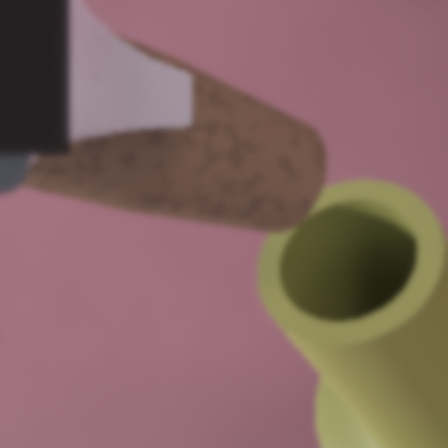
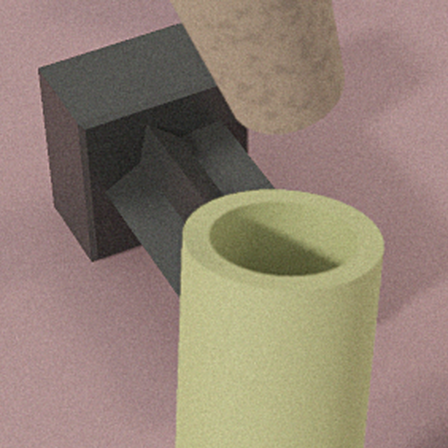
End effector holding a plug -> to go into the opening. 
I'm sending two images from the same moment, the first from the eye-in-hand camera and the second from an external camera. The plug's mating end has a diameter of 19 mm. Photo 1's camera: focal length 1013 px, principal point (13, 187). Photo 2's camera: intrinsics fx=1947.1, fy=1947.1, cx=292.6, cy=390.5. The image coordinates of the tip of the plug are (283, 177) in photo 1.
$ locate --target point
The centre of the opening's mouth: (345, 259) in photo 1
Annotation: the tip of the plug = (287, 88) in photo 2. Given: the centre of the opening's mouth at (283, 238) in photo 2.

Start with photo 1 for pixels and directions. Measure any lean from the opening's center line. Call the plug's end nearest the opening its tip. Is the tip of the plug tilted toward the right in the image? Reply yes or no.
yes
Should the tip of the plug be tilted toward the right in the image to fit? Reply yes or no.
no
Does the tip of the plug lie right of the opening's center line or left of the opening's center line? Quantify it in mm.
Left, 0.6 mm
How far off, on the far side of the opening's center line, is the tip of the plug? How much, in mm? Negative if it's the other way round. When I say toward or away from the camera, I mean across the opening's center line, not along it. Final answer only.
+0.6
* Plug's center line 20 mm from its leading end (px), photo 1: (158, 137)
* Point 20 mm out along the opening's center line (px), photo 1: (294, 183)
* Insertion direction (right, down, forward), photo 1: [0.55, 0.53, 0.65]
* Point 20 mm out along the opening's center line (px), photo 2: (292, 99)
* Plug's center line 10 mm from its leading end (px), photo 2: (267, 33)
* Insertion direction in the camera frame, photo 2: [-0.06, 0.83, 0.56]
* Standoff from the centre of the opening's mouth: 21.5 mm
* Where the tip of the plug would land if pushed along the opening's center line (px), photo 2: (277, 238)
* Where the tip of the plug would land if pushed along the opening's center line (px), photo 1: (340, 258)
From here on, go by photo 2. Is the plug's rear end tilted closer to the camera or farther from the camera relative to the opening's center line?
Closer
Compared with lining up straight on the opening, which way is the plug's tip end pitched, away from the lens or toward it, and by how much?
Away from the lens, 23°
